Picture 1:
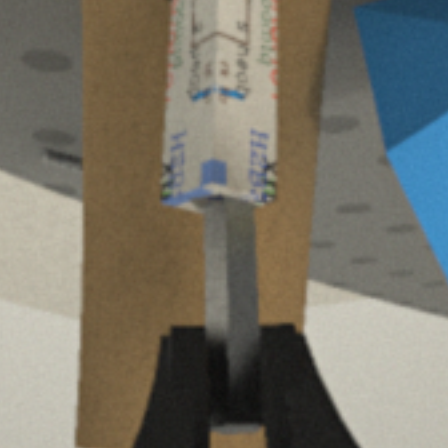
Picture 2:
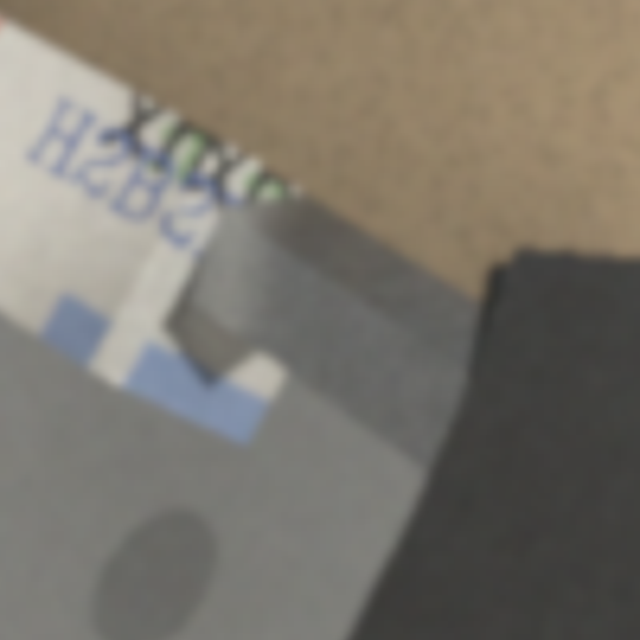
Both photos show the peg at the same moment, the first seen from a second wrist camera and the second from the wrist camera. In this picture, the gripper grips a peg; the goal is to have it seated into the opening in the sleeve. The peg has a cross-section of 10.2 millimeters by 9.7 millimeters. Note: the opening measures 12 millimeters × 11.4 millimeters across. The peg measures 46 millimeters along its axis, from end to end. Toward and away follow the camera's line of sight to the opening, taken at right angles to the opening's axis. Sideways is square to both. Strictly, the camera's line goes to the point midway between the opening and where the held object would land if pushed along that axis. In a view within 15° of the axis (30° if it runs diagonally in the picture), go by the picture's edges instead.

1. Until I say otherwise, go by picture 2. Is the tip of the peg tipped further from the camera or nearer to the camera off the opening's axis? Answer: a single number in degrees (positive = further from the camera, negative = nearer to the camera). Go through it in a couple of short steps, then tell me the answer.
Tip at (258, 263)
20 mm back along its center line: (450, 392)
If it were straight, that would be at (486, 391)
The difference has a component of 28.2 px nearer to the camera
At about 9.98 px/mm, that's 28.2 / 9.98 = 2.8 mm
Its tail end leans asin(2.8 / 20) = 8° that way, so its tip points further from the camera
So: 8
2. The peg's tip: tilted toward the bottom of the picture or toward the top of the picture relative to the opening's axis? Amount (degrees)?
up, 3°
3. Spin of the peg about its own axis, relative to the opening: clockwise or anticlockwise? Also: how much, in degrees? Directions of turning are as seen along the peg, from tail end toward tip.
anticlockwise, 16°
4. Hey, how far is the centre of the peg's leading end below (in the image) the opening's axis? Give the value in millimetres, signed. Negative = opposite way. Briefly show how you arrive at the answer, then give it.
Tip at (258, 263), opening at (236, 299)
Gap along the axis ≈ 0.8 mm
Pushed straight in, it lands at (249, 257)
Its miss has a component of 42.7 px toward the top of the picture
Scale that way ≈ 15.76 px/mm
Offset = 42.7 / 15.76 = 2.7 mm
So: -2.7
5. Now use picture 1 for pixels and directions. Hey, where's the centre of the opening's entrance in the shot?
(217, 203)
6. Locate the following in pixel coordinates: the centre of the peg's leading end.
(230, 208)
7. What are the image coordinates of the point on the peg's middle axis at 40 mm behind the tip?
(235, 400)
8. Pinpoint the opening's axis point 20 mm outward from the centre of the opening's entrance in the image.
(214, 299)
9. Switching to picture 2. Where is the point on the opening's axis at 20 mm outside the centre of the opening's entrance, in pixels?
(461, 430)
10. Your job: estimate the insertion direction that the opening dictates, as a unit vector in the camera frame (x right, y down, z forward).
[-0.76, -0.29, 0.59]
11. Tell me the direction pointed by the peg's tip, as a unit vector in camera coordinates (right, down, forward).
[-0.66, -0.26, 0.70]
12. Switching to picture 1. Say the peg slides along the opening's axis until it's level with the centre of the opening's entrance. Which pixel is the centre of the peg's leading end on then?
(231, 204)
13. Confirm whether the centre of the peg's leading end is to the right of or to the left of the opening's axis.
right
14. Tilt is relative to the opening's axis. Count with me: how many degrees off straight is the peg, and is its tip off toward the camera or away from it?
8 degrees, away from the camera.
